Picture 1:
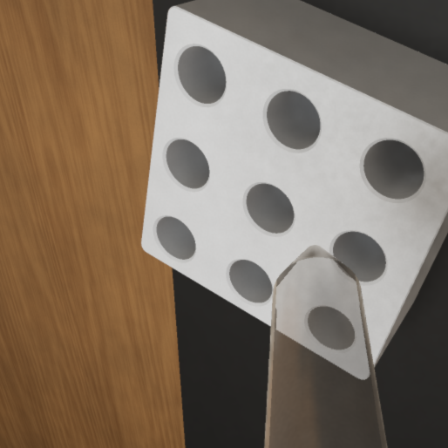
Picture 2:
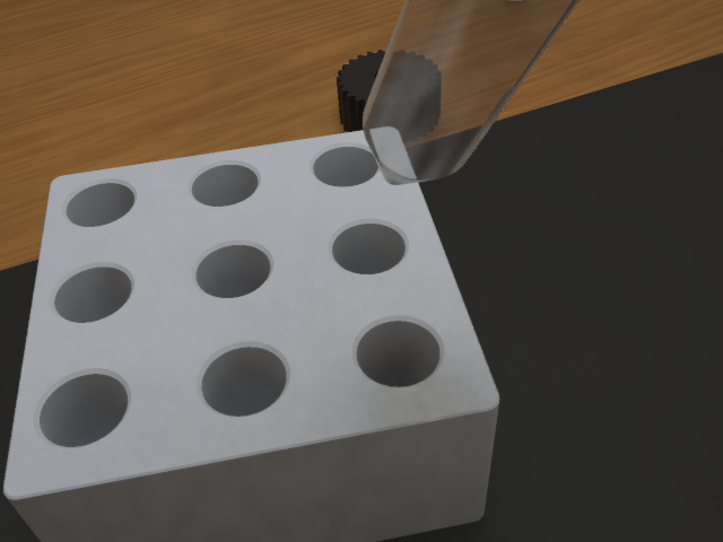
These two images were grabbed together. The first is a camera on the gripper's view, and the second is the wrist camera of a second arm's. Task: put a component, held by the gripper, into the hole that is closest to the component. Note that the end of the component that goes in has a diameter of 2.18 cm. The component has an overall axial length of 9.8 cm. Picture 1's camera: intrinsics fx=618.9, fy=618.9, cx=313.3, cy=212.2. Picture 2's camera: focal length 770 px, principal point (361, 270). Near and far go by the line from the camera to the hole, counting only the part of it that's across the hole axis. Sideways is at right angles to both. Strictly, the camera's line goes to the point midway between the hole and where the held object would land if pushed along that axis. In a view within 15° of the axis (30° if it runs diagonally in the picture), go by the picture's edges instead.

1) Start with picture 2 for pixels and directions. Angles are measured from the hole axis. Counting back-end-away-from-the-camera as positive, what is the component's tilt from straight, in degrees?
-25.1 degrees

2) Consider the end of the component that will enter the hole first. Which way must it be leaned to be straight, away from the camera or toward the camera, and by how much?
Toward the camera, 25.1°

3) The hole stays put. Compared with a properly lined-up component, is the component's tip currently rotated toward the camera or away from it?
The tip is rotated 25.1° away from the camera.

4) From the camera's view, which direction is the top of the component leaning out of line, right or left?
Right

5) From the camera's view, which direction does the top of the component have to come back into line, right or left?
Left

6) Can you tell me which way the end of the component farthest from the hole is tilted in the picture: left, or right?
Right
